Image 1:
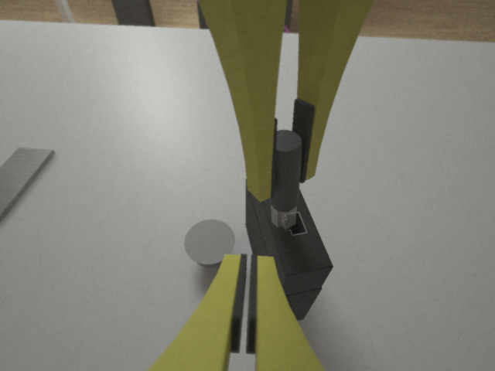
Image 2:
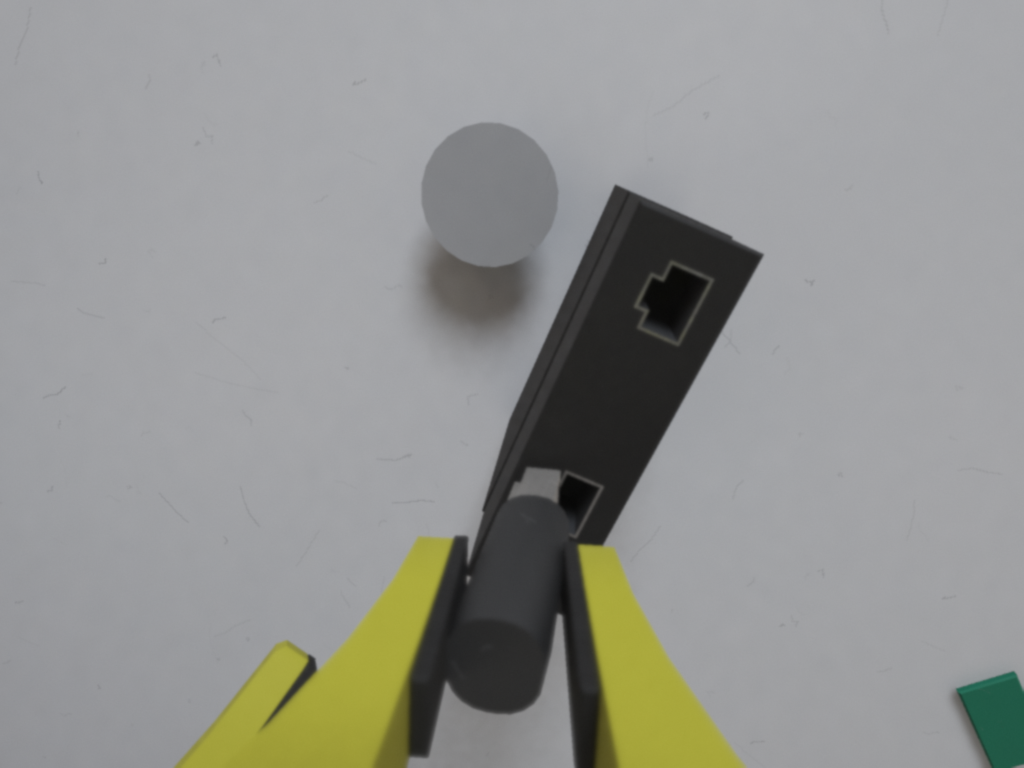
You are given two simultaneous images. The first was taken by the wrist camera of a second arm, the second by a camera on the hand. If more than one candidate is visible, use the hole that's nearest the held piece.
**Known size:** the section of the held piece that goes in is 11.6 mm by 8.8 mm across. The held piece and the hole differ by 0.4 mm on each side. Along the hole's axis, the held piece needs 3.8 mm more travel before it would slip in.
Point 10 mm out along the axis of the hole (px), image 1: (298, 212)
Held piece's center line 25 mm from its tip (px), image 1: (283, 186)
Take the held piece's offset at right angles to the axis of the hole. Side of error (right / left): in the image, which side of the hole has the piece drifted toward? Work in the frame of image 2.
Left
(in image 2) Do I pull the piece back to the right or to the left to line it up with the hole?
right
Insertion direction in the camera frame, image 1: [-0.01, 0.64, 0.77]
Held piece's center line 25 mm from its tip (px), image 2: (524, 558)
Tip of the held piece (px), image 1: (283, 219)
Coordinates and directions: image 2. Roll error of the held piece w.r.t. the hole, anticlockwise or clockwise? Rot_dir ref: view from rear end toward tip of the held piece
Anticlockwise
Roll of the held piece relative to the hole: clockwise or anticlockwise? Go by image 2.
Anticlockwise
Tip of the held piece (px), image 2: (542, 496)
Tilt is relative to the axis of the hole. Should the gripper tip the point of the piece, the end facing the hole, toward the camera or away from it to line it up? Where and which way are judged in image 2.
Toward the camera
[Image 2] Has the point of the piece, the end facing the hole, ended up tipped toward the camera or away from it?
Away from it
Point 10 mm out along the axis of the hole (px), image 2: (569, 531)
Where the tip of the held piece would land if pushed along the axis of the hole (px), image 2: (543, 487)
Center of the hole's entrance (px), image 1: (295, 223)
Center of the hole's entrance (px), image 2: (571, 504)
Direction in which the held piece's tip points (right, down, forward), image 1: [0.09, 0.68, 0.73]
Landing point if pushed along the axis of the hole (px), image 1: (282, 223)
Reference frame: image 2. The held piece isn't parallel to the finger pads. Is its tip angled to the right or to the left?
Right
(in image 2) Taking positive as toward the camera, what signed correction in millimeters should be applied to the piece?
-3.5 mm
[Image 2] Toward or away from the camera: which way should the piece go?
Away from the camera
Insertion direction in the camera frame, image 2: [0.11, -0.32, 0.94]
